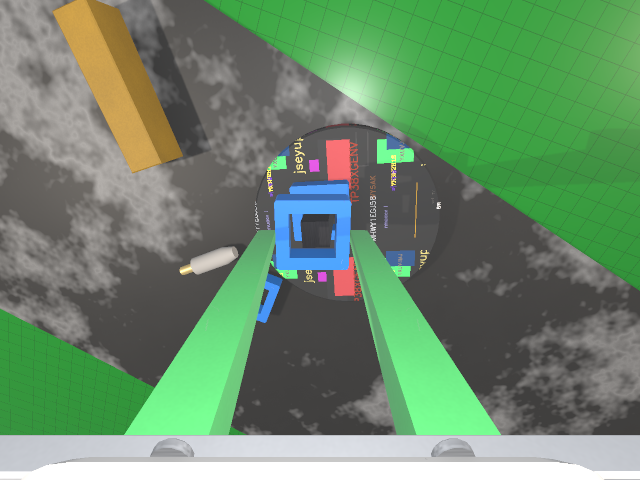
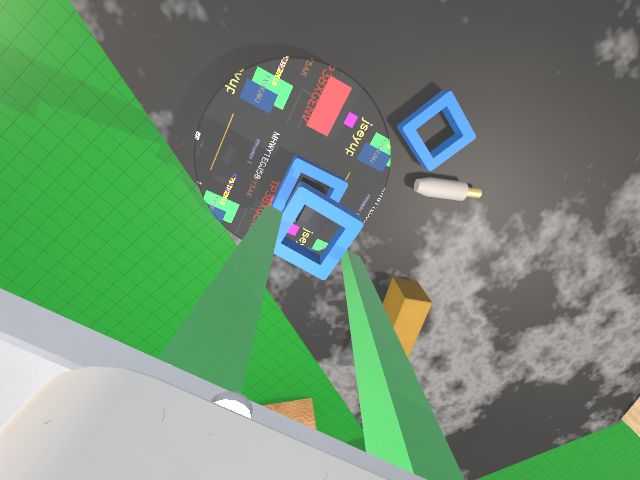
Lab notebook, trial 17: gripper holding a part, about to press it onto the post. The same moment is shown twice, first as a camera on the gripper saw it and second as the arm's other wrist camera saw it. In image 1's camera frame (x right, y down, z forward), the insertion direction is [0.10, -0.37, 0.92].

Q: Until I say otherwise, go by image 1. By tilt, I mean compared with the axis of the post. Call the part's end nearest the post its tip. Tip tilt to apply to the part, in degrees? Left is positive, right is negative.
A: -5°
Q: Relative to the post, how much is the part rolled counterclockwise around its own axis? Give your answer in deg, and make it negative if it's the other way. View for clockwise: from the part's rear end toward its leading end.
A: -4
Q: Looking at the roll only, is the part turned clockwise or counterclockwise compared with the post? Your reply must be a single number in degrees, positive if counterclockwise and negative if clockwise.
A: -4
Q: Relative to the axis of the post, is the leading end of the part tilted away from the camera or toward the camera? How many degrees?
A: 2° away
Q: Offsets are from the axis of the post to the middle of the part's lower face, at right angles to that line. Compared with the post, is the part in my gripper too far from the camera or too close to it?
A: It's too close to the camera.
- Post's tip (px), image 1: (315, 234)
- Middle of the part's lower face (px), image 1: (312, 228)
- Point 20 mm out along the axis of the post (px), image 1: (310, 253)
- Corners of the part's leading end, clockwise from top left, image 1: (276, 193), (348, 193), (346, 259), (278, 259)
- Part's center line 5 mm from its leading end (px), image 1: (312, 232)
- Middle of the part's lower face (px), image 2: (312, 227)
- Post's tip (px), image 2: (315, 217)
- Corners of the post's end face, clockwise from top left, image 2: (308, 199), (334, 211), (321, 235), (296, 224)
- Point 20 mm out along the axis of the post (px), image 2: (320, 236)
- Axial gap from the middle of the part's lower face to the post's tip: 1.7 mm
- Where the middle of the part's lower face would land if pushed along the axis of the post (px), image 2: (312, 226)
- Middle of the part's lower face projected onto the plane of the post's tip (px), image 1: (313, 226)
